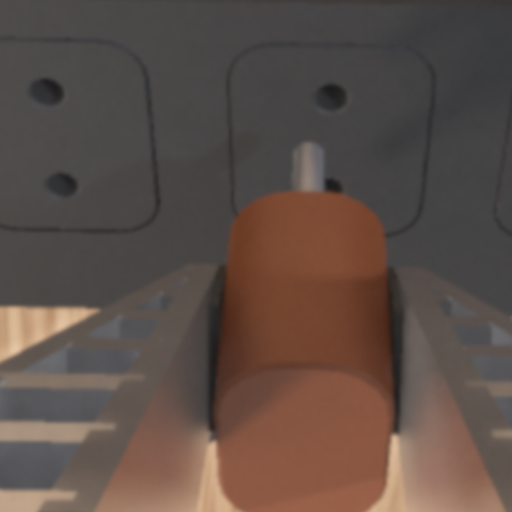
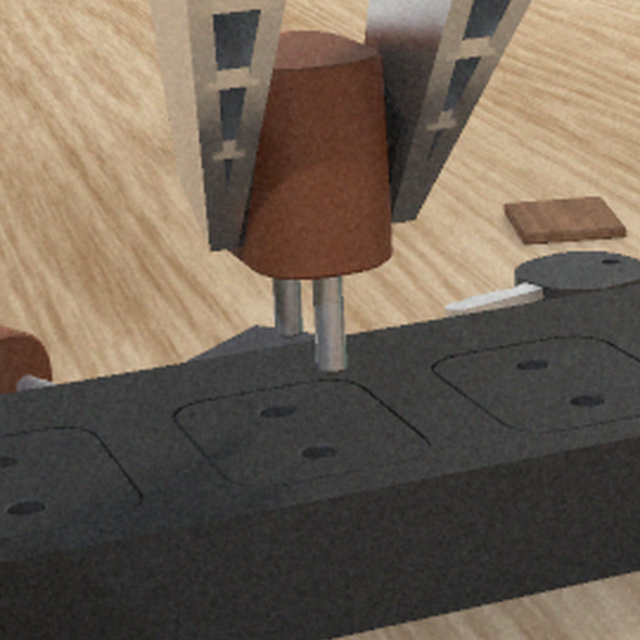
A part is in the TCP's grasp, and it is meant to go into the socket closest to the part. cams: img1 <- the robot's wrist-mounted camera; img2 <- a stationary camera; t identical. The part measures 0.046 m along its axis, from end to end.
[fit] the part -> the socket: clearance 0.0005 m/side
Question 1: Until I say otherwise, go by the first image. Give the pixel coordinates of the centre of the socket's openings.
(329, 146)

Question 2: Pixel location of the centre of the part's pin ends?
(308, 199)

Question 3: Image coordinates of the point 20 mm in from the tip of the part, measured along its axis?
(306, 296)

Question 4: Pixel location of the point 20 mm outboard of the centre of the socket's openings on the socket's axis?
(329, 233)

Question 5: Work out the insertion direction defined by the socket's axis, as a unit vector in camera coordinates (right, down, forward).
[0.01, -0.66, 0.76]

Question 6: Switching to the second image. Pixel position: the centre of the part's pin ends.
(310, 351)

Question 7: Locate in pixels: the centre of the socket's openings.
(297, 429)

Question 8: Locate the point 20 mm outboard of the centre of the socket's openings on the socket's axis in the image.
(289, 302)

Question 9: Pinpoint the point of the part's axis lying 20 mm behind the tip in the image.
(302, 222)

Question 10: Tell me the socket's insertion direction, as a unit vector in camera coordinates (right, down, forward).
[0.06, 0.98, 0.19]

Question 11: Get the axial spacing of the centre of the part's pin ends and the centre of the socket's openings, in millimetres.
11.5

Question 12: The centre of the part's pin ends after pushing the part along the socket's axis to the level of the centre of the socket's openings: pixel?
(315, 423)

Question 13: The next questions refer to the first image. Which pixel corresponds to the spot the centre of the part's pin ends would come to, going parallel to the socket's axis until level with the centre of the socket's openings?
(309, 151)

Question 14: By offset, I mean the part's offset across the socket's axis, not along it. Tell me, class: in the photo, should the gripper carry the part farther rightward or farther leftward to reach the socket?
It should carry it farther rightward.

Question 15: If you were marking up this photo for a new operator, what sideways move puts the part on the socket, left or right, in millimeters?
Right, 3.2 mm

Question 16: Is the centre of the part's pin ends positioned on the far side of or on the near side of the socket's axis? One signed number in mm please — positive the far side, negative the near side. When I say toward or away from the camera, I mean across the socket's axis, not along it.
1.0

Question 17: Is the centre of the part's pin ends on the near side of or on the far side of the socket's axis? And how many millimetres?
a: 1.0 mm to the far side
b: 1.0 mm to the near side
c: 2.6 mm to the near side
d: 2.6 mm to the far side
a

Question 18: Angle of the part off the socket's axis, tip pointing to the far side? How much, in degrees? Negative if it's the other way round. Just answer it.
0

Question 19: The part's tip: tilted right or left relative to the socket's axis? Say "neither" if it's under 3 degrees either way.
neither
